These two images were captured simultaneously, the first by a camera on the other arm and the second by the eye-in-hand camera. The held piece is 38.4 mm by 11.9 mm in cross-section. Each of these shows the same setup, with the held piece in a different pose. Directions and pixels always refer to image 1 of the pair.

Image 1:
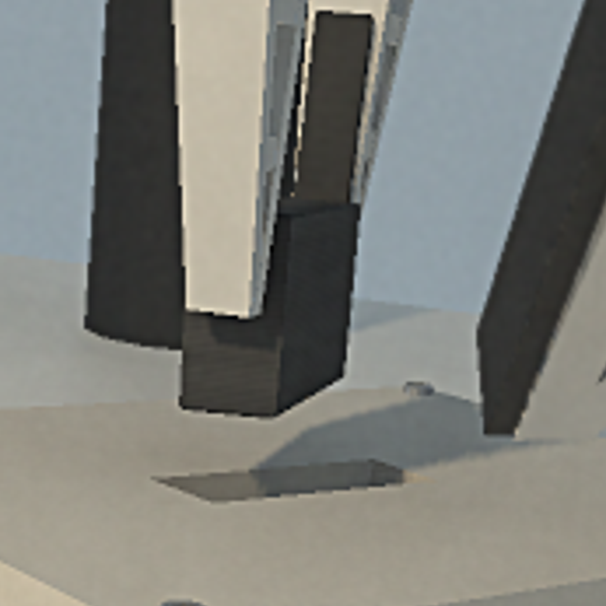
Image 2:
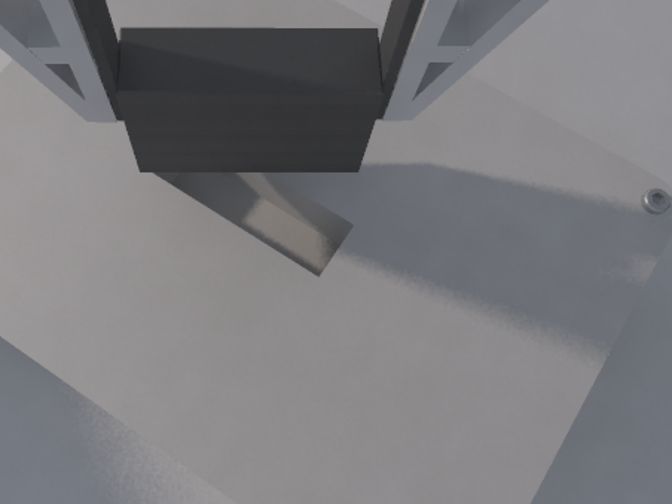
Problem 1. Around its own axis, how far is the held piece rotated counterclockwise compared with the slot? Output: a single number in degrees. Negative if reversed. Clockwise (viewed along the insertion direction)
+35

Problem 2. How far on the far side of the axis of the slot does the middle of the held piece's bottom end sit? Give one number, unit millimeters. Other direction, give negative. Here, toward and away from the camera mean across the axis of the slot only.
+1.2

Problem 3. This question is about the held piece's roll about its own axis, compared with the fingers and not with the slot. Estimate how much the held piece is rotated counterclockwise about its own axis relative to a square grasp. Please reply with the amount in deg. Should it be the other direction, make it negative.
0

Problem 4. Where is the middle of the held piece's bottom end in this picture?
(267, 393)

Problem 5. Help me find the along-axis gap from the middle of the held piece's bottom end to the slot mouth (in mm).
10.1

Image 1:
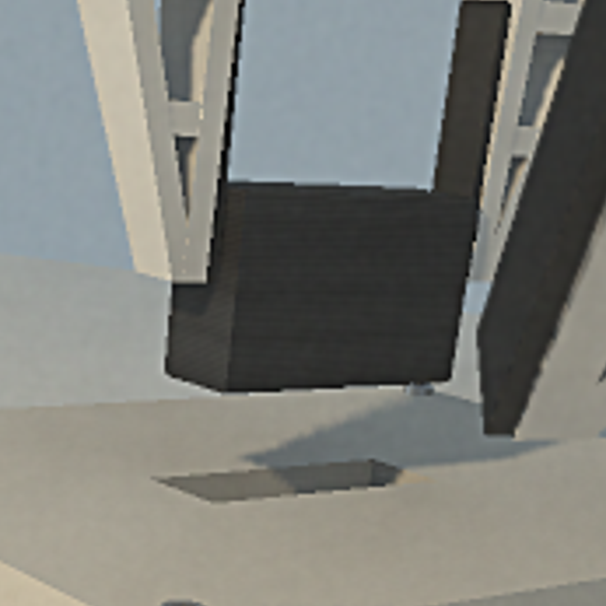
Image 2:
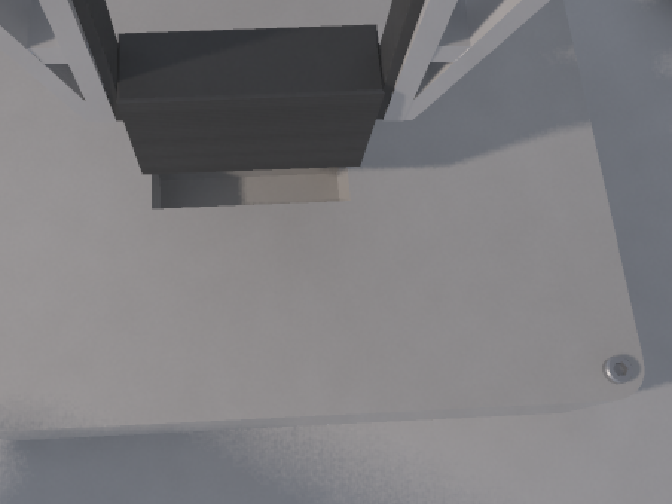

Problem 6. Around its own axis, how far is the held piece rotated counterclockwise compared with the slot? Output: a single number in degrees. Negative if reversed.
0

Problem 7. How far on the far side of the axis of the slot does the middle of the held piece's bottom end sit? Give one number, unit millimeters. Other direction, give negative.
+0.2

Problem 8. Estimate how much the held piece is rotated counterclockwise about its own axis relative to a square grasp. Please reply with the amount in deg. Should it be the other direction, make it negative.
+2

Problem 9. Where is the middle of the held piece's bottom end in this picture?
(311, 379)

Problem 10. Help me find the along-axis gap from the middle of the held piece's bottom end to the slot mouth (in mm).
12.6

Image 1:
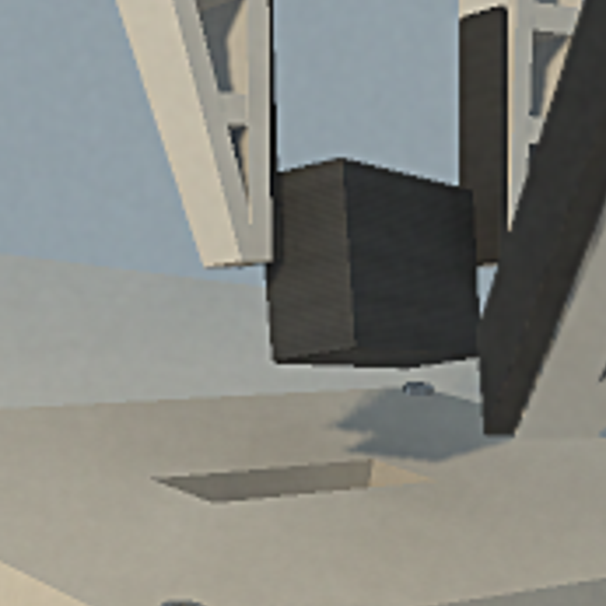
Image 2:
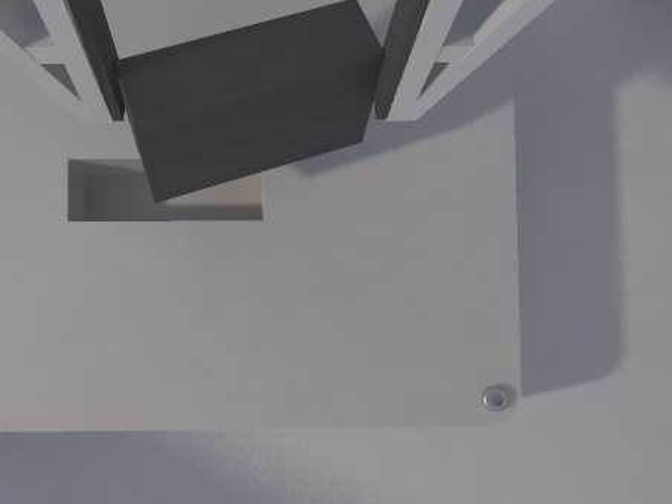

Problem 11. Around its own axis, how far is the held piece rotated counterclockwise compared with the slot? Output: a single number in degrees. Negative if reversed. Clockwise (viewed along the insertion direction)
+18

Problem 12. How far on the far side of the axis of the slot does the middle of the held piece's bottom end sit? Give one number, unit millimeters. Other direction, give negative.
+15.2

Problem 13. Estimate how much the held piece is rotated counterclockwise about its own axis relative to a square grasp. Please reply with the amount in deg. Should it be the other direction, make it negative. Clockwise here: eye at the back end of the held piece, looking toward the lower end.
+19

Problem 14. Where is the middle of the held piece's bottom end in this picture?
(382, 360)

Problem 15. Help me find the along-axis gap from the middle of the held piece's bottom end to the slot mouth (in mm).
13.6

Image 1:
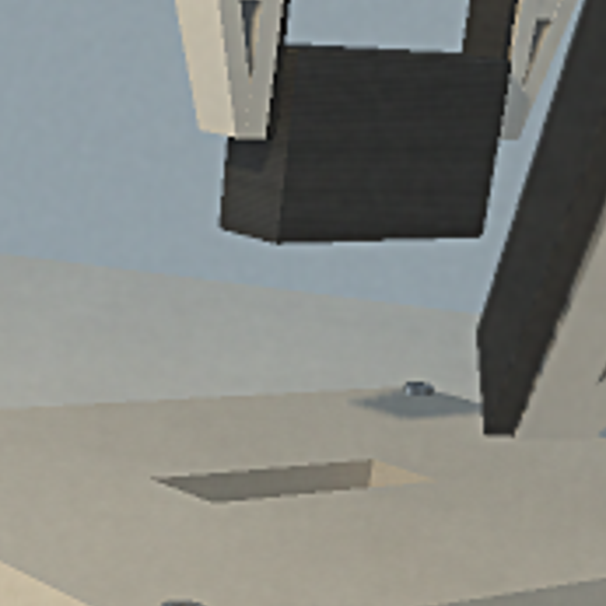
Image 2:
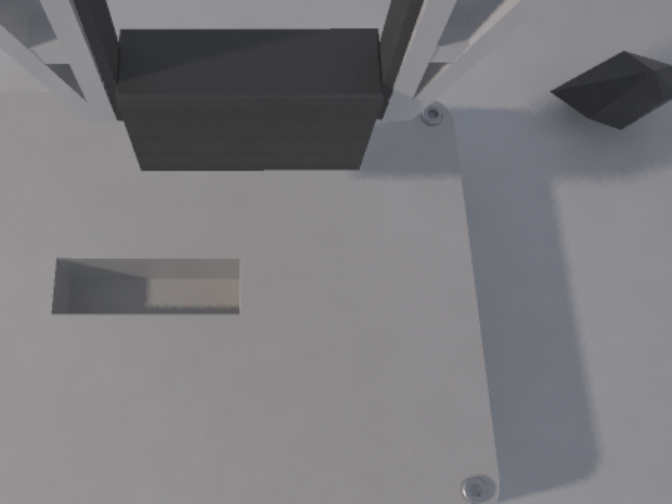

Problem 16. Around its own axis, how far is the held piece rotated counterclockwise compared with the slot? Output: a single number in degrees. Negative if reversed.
0

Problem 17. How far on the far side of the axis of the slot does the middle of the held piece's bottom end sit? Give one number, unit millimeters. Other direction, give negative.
+27.3

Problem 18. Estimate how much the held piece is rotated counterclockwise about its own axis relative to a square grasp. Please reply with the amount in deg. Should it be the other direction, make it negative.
0

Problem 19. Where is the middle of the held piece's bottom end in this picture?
(354, 233)

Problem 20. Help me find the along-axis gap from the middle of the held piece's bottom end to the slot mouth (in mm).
27.8

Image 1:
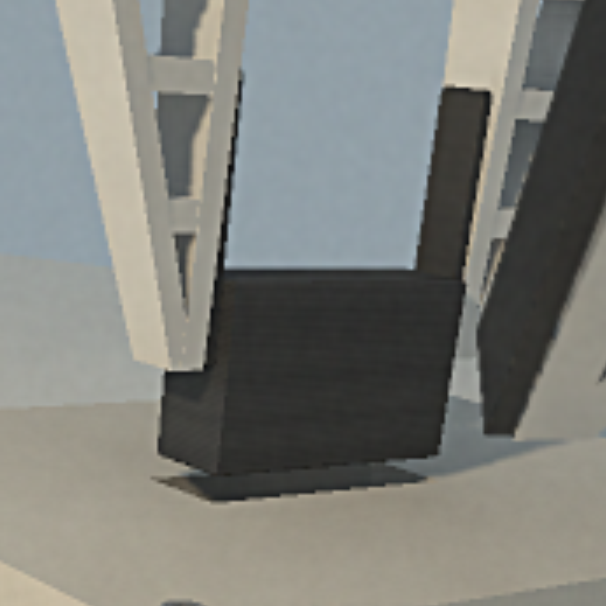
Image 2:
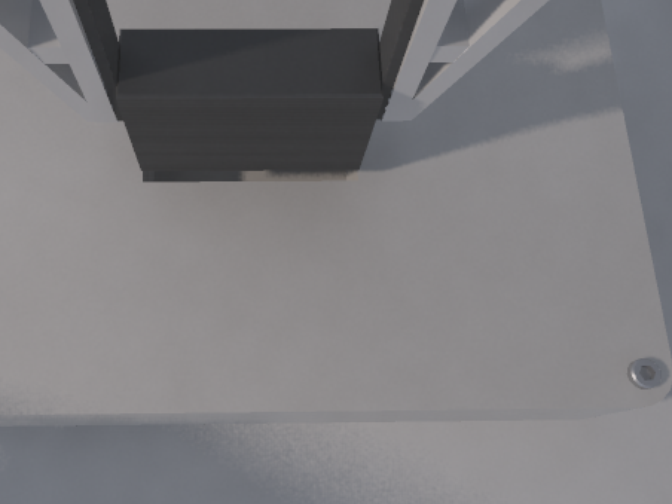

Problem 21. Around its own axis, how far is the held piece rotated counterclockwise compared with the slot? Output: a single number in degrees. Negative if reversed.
0

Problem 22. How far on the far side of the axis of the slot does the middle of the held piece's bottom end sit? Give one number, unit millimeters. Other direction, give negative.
0.0

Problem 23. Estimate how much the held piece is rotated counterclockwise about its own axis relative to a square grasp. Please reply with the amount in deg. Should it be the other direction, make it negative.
0

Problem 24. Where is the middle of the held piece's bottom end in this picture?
(301, 456)

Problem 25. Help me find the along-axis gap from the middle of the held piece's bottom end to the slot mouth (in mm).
3.0

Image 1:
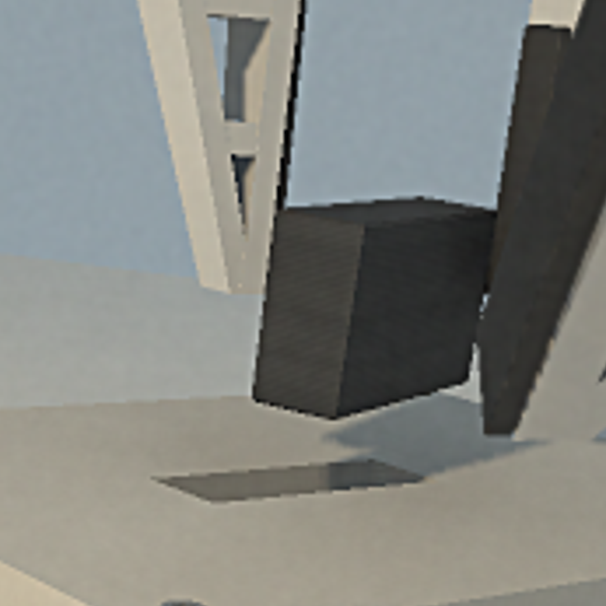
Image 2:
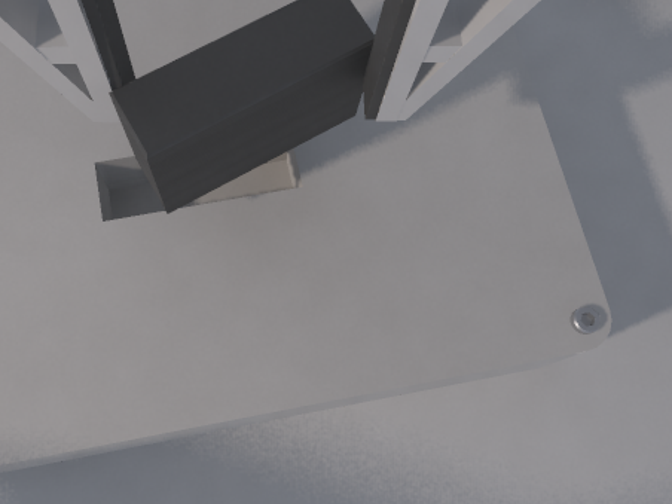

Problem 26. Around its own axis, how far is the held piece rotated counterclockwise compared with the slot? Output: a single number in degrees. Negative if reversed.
+19

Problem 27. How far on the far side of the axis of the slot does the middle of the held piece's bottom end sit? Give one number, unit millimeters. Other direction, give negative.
+6.9

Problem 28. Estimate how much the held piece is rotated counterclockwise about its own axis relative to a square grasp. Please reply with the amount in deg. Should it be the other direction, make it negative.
+29

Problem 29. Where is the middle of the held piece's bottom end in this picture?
(365, 392)

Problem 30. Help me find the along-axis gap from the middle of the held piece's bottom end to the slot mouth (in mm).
10.6
